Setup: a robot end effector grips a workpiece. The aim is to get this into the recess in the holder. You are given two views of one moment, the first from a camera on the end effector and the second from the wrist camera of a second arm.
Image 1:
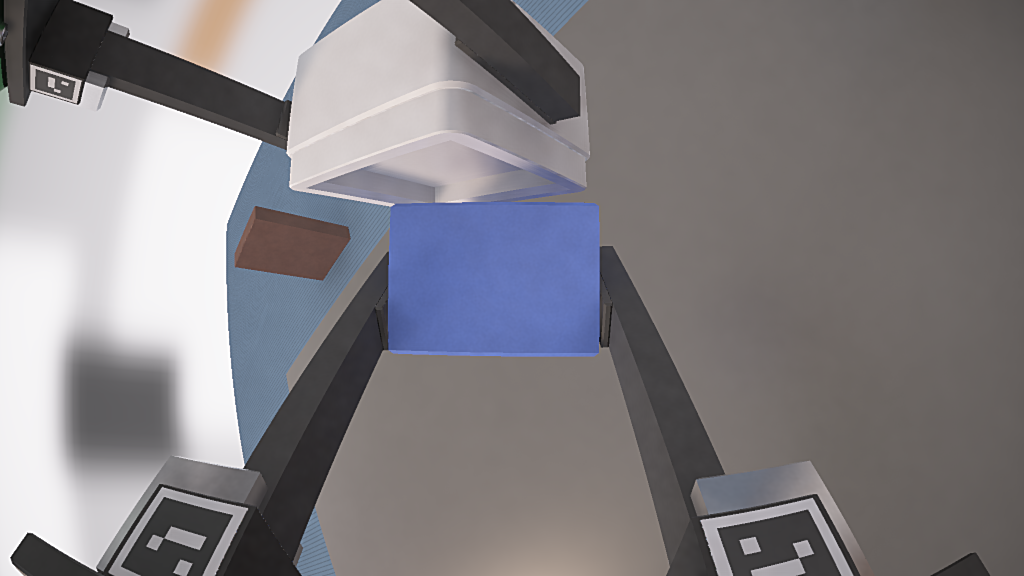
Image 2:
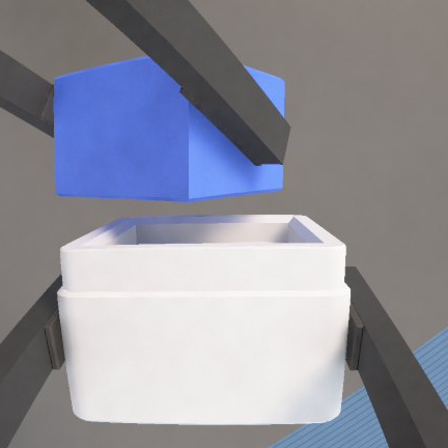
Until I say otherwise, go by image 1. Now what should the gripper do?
Twist the workpiece 31° counterclockwise, as seen from its back end. Move the workpiece 16.2 mm left and 3.2 mm to the near side. Then slide it straight in.

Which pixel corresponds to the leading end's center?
[499, 219]

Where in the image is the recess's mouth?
[440, 186]

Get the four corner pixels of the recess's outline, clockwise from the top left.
[315, 187], [449, 144], [561, 189], [434, 209]

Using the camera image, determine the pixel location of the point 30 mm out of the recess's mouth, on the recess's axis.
[440, 296]

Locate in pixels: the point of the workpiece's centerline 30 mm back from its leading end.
[498, 327]

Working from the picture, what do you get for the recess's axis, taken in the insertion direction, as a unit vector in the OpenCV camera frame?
[-0.02, -1.00, 0.02]

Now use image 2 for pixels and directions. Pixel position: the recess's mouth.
[207, 227]

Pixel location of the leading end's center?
[172, 191]

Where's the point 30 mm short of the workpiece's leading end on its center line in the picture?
[172, 89]

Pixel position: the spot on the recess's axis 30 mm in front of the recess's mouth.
[205, 114]

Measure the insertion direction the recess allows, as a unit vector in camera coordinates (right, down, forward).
[0.01, 0.96, 0.28]

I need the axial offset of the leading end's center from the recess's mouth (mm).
9.0 mm

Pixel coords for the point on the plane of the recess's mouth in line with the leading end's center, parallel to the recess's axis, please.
[172, 222]

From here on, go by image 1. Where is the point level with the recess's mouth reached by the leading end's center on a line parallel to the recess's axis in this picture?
[498, 188]
